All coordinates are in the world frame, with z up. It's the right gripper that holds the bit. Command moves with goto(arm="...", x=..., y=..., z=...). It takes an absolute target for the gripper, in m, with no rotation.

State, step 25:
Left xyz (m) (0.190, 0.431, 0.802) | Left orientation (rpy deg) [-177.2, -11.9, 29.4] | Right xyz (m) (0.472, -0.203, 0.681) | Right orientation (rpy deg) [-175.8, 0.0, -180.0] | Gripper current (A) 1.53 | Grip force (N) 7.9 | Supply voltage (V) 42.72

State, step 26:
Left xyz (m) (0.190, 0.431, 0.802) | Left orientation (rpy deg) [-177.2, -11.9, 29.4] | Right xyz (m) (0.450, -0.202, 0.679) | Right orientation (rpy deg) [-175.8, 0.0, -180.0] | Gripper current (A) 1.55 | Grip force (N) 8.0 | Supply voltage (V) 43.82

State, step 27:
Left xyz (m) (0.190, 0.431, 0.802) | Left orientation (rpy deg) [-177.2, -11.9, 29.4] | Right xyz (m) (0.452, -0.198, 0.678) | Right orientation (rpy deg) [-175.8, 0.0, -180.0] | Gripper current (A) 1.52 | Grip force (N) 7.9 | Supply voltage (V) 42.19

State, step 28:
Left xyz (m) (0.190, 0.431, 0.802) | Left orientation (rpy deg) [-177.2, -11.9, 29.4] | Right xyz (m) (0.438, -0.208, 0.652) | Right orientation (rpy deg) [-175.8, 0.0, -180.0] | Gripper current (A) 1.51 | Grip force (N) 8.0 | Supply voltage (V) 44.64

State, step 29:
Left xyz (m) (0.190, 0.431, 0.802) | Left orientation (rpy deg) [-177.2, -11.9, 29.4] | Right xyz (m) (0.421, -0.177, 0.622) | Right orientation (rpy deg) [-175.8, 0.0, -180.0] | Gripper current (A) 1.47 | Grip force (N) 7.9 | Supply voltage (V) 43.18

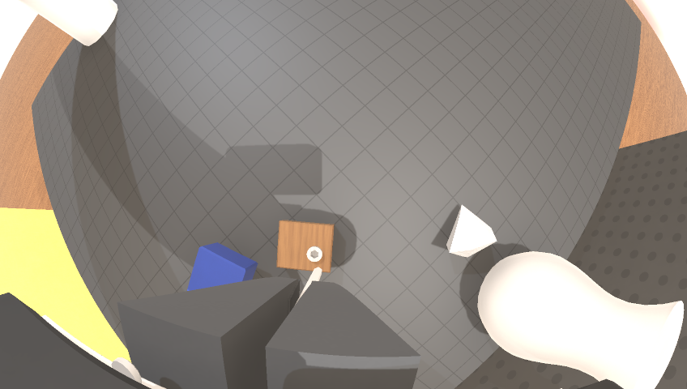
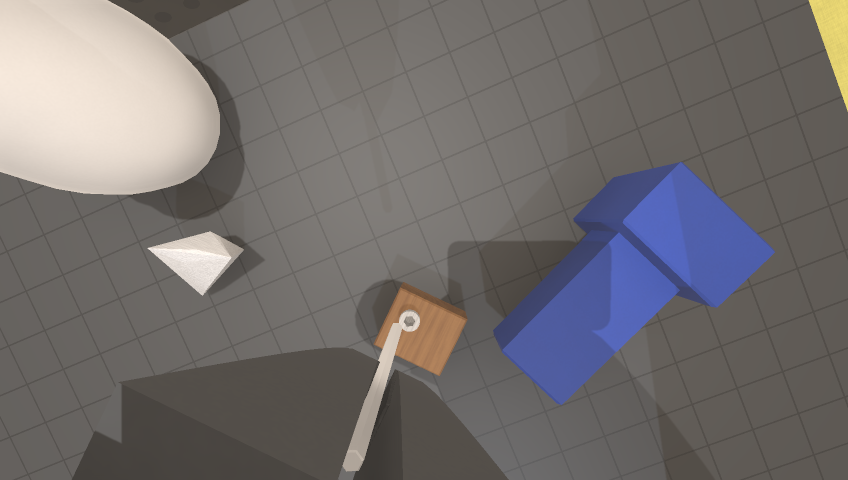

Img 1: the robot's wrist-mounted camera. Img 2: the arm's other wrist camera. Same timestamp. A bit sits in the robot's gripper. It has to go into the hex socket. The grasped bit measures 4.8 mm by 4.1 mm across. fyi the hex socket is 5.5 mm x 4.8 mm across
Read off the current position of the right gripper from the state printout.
(0.421, -0.177, 0.622)
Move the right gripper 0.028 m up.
goto(arm="right", x=0.421, y=-0.177, z=0.650)
